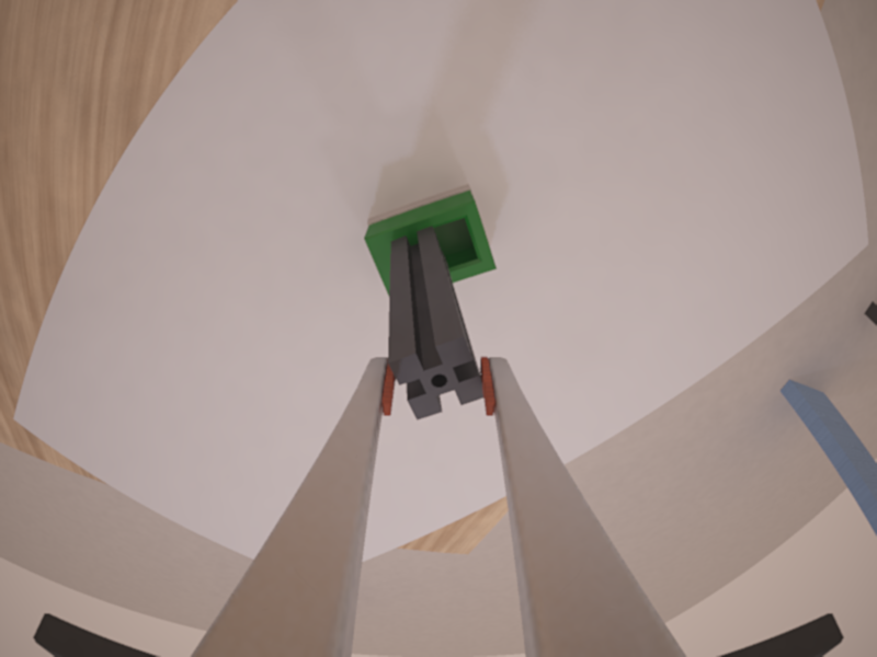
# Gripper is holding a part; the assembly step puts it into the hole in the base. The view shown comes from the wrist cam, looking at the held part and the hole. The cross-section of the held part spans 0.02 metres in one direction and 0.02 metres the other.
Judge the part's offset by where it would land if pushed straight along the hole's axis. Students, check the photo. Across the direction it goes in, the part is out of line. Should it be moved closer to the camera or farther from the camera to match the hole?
Closer

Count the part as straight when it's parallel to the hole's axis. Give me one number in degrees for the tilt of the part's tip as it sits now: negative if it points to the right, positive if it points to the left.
+3°

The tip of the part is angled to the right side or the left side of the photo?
It is angled to the left side.

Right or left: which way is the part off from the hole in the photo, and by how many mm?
Left, 14.2 mm

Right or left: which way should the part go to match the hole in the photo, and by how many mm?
Right, 14.2 mm

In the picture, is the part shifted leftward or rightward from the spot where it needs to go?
It's shifted leftward.

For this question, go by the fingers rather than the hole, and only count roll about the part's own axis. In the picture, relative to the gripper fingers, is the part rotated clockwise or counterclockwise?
It's rotated counterclockwise.
